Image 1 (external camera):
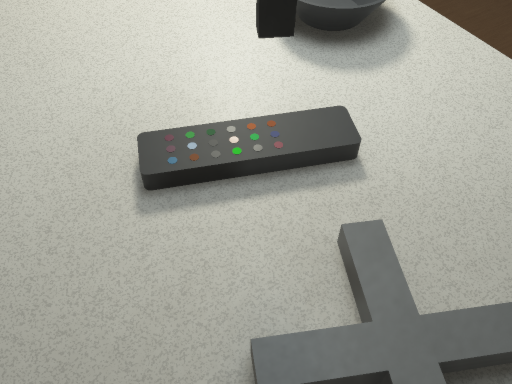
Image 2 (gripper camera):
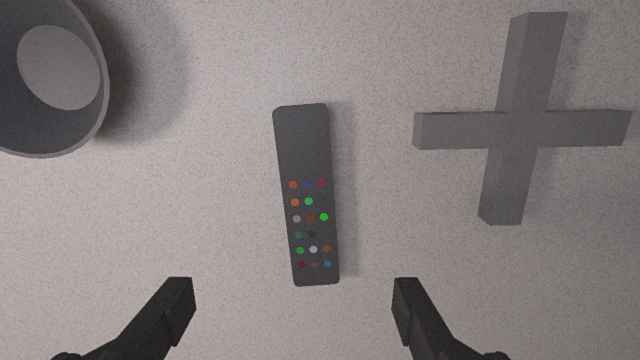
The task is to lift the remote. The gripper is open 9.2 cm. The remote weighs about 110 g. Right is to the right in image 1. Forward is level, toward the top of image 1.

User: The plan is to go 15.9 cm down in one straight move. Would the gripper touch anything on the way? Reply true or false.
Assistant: true
